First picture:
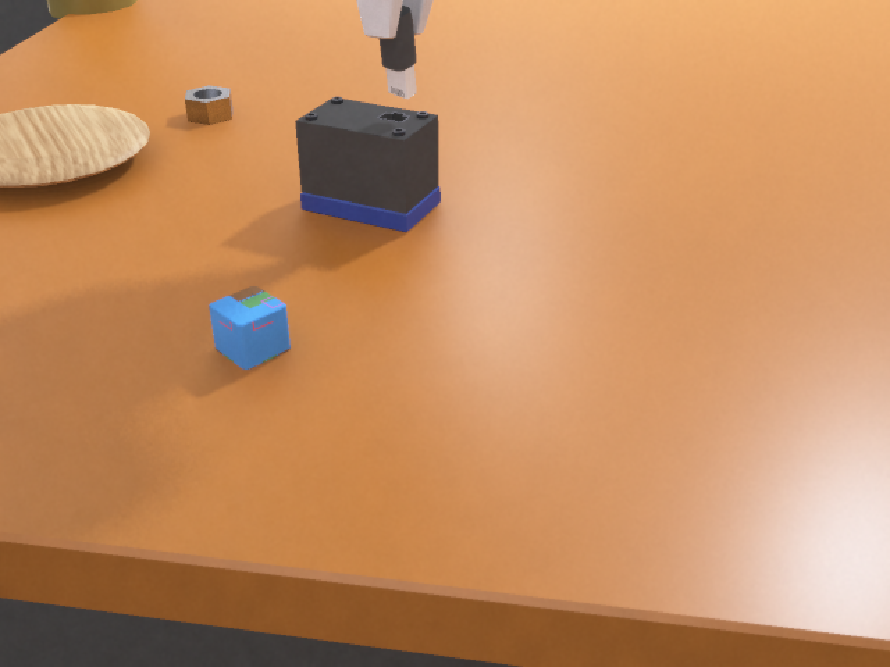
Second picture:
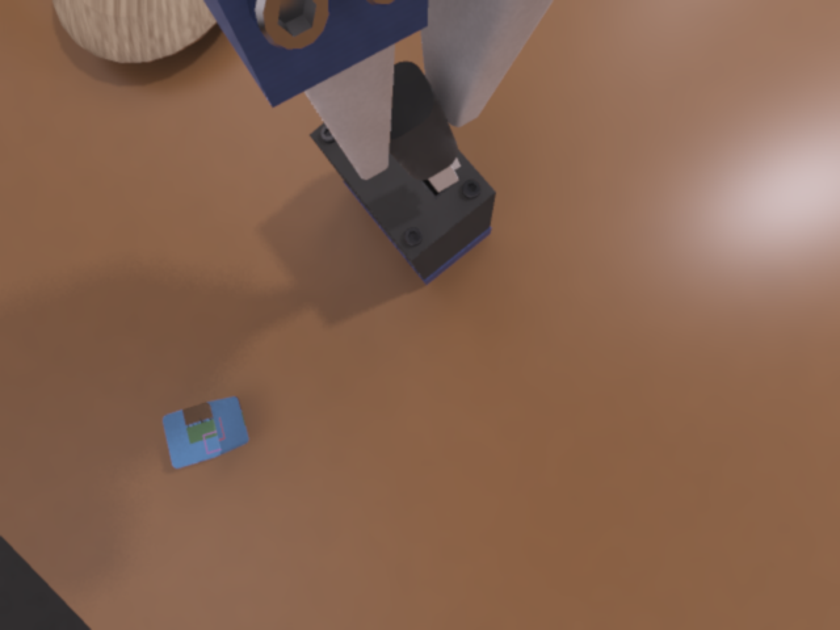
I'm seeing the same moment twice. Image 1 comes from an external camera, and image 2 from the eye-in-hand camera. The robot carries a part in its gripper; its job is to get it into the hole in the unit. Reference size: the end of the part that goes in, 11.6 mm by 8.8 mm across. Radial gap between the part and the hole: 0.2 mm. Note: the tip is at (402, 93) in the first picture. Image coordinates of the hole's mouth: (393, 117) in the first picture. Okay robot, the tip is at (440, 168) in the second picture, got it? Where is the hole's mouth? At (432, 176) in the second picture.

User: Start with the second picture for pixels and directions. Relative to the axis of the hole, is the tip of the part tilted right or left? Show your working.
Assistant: Tip at (440, 168)
30 mm back along its center line: (411, 123)
If it were straight, that would be at (429, 103)
The difference has a component of 21.2 px left
At about 4.73 px/mm, that's 21.2 / 4.73 = 4.5 mm
Its top leans asin(4.5 / 30) = 9° that way, so its tip points right
Final answer: Right

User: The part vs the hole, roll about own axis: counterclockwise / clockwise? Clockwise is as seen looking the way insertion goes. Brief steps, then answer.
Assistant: Across its tip, its midline runs from (426, 176) to (453, 160)
Matched to the hole, that would run from (428, 179) to (451, 158)
So it's rolled about 13° clockwise
Final answer: Clockwise

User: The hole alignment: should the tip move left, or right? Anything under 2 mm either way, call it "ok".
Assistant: Left

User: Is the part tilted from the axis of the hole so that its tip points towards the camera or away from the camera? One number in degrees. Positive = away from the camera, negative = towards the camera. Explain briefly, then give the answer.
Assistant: Tip at (440, 168)
30 mm back along its center line: (411, 123)
If it were straight, that would be at (429, 103)
The difference has a component of 13.4 px towards the camera
At about 4.42 px/mm, that's 13.4 / 4.42 = 3.0 mm
Its top leans asin(3.0 / 30) = 6° that way, so its tip points away from the camera
Final answer: 6

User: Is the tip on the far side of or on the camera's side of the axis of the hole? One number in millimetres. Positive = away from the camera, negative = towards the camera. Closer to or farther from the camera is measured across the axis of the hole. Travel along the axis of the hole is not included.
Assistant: -4.2
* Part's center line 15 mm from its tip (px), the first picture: (399, 63)
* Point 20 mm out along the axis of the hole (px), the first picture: (392, 75)
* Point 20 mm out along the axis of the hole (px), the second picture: (425, 143)
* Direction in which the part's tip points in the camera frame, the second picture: [0.25, -0.05, 0.97]
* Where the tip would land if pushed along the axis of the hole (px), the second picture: (443, 186)
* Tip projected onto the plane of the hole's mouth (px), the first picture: (403, 118)

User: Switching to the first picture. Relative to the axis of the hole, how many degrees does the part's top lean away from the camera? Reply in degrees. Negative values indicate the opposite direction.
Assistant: -10

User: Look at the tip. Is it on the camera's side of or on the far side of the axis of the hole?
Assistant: Camera's side

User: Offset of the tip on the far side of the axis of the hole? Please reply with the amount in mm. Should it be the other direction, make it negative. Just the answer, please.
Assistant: -2.0
